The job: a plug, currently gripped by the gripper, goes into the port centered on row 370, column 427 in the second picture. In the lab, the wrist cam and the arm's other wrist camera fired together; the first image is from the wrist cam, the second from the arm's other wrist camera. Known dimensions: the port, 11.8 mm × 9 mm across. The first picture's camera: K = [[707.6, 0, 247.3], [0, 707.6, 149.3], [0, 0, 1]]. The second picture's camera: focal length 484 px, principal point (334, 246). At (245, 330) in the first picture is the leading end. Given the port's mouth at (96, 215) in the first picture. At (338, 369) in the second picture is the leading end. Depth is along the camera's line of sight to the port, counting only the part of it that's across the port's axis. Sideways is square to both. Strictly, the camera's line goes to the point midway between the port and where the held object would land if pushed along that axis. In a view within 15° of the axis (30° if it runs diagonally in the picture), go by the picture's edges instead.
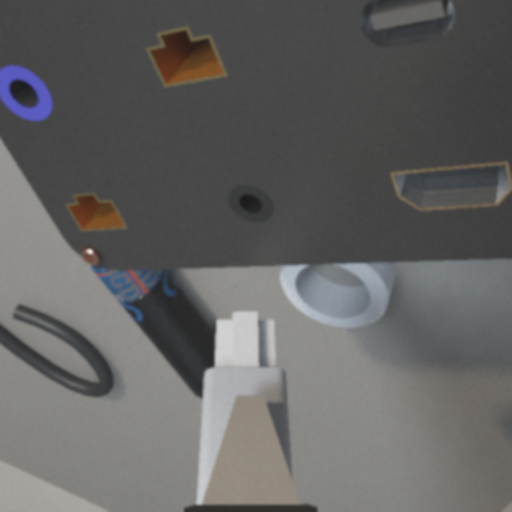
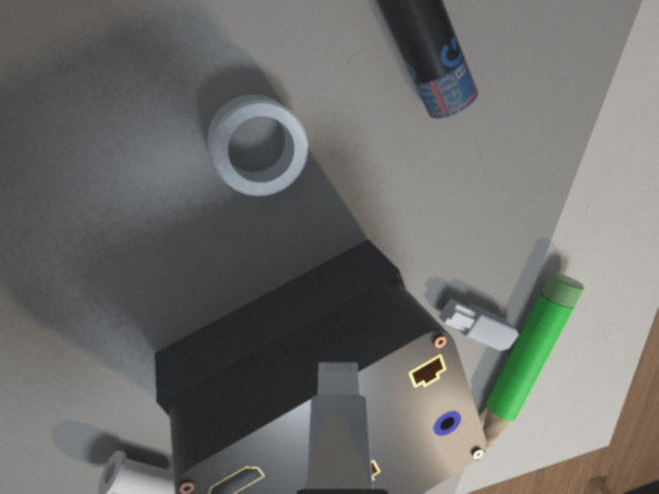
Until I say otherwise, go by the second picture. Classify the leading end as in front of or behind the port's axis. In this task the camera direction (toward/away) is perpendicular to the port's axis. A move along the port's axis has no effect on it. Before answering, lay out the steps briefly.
The second picture: leading end at (338, 369), port at (427, 370)
The first picture: leading end at (245, 330), port at (96, 215)
Let g be the gap along the axis, d the offset away from the second picture's camera, and s the offset to the right in the second picture
s ≈ -23.9 mm
In the second picture it looks -16.5 mm out along the axis: 0.76 g + 0.64 d + 0.06 s = -16.5
In the first picture it looks 1.2 mm out along the axis: 0.8 g - 0.28 d + 0.53 s = 1.2
Solving: g = 6.4 mm, d = -31.2 mm
Final answer: In front
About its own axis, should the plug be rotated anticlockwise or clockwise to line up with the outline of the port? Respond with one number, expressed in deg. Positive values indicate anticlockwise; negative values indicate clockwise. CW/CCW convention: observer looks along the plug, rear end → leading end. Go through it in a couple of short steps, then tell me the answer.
Across its leading end, its midline runs from (318, 369) to (357, 369)
Matched to the port, that would run from (320, 374) to (356, 365)
So it's rolled about 20° clockwise
Final answer: 20
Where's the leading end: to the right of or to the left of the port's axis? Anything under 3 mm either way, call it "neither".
Left
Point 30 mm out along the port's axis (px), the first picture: (16, 322)
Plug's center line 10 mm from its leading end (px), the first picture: (245, 368)
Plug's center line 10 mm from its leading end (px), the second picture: (338, 395)
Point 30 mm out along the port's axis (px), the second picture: (477, 433)
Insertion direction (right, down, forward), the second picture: [-0.34, -0.41, 0.85]
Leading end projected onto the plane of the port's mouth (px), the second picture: (330, 357)
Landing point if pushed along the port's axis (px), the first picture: (255, 307)
